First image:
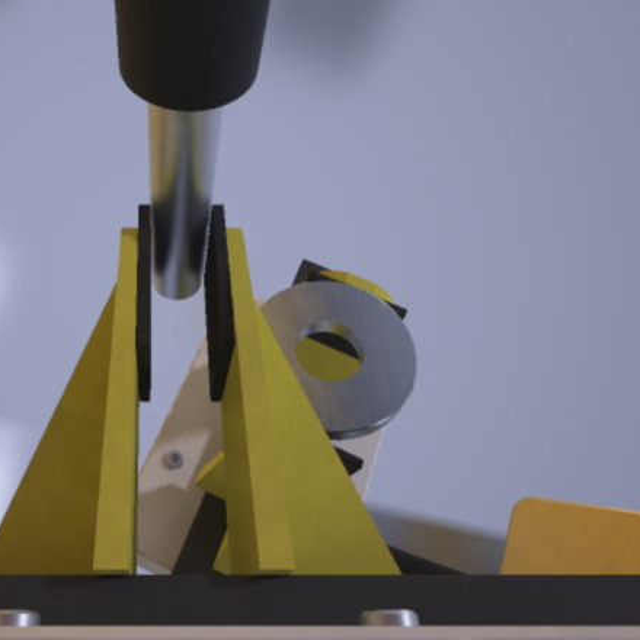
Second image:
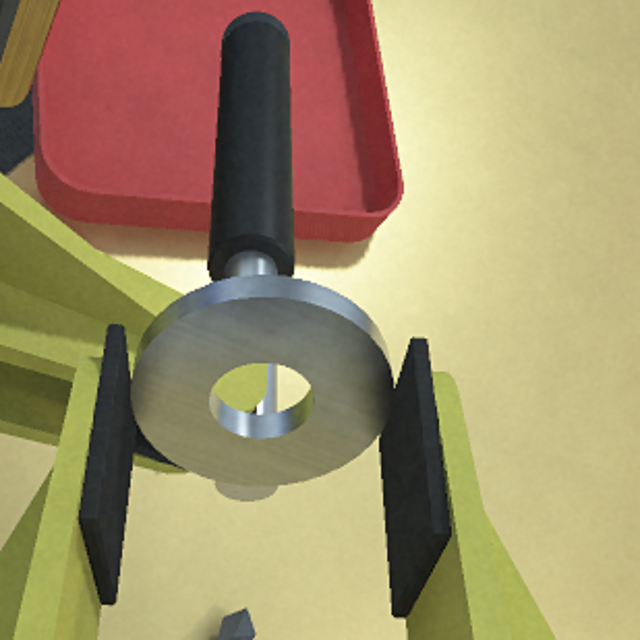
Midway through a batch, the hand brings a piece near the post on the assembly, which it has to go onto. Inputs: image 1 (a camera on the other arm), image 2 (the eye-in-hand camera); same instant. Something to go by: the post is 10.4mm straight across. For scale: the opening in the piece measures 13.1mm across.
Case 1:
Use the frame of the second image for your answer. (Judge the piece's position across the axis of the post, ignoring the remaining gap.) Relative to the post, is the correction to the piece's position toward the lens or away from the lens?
Away from the lens
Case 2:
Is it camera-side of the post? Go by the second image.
Yes.
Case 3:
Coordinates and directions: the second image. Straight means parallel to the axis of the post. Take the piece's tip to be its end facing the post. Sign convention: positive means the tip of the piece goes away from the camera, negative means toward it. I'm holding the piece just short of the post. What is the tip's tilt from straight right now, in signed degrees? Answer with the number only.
7
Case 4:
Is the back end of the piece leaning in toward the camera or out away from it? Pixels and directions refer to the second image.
toward
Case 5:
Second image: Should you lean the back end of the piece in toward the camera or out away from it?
away
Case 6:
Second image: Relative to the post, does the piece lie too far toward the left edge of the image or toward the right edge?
It lies too far toward the right edge.
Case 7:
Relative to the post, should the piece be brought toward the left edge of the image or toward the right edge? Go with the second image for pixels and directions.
It should be brought toward the left edge.
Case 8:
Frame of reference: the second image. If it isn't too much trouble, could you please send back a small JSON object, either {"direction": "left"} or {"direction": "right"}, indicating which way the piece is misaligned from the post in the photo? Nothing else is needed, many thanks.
{"direction": "right"}
